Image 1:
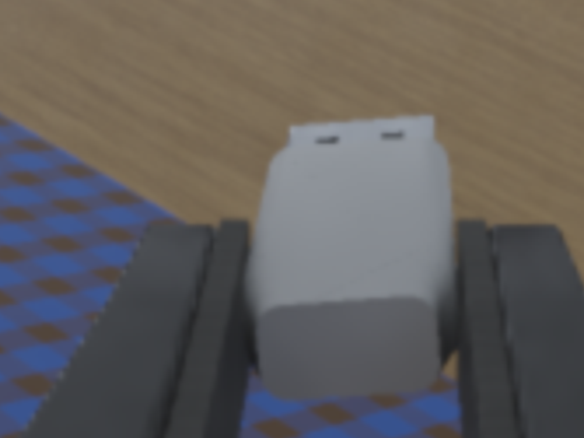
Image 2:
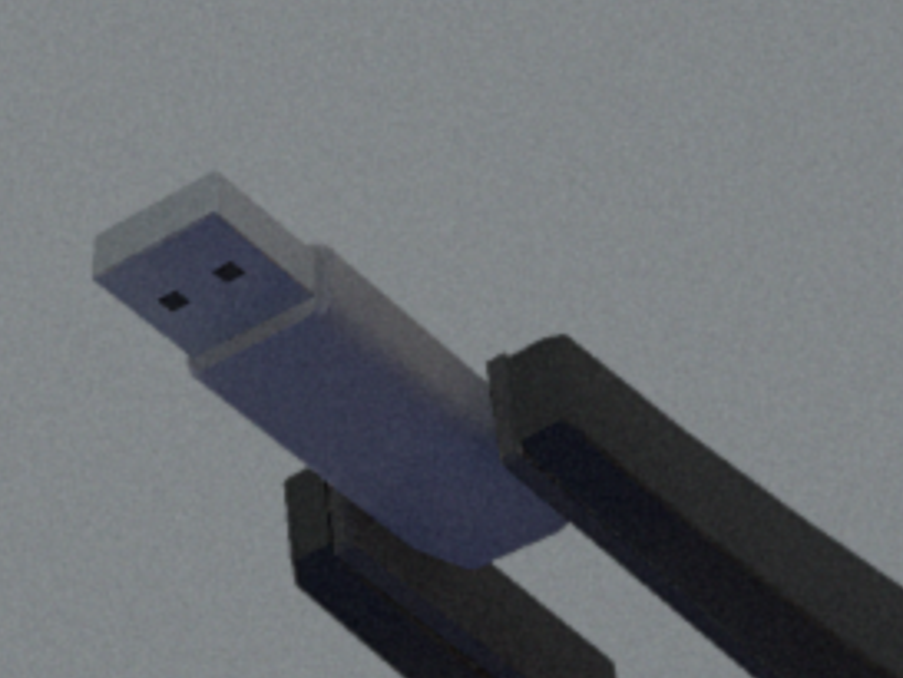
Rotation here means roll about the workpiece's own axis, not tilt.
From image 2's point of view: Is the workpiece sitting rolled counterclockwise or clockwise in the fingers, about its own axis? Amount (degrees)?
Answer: 4.7° clockwise
